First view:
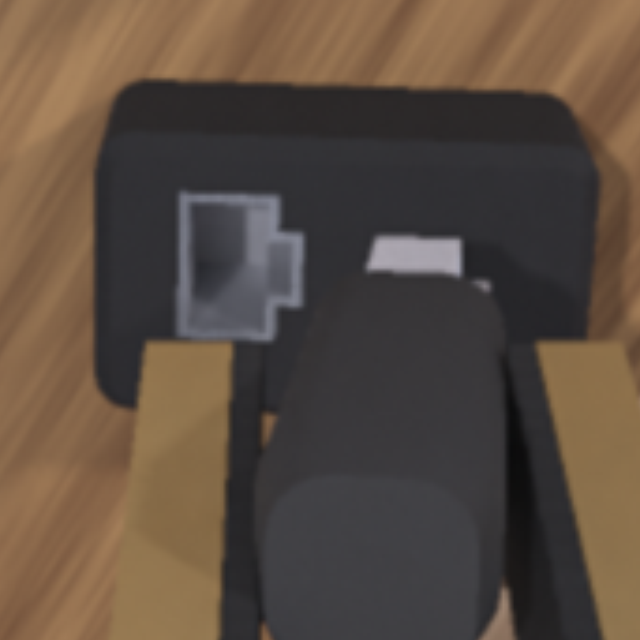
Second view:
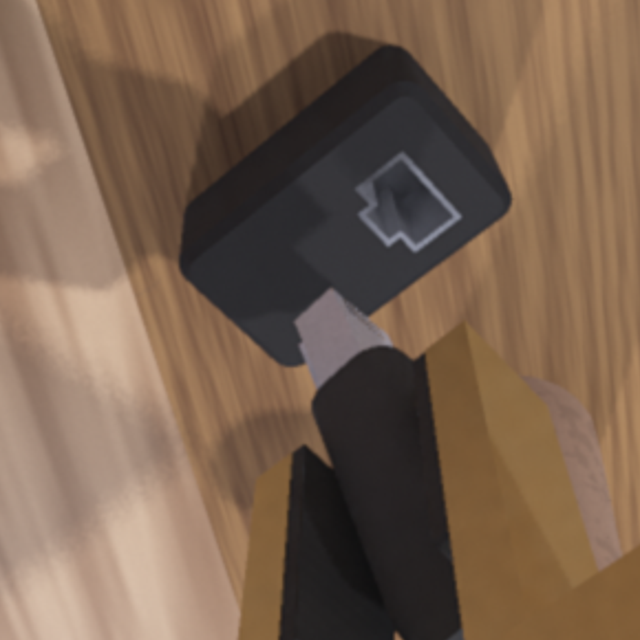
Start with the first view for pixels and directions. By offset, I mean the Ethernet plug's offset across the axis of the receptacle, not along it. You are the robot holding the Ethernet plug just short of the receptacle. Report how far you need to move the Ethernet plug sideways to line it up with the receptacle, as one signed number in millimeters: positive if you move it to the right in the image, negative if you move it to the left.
-15.5 mm
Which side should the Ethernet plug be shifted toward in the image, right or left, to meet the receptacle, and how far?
Left, 15.5 mm
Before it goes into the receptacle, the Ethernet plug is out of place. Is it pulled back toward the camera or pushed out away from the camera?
Pulled back
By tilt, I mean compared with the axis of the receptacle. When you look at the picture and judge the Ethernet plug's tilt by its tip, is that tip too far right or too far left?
The tip is too far right.
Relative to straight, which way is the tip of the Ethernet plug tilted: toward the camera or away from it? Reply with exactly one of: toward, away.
away
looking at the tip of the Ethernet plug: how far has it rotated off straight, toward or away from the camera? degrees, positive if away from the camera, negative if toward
+9.5°
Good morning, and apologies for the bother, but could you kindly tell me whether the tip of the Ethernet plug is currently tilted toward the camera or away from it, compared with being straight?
Away
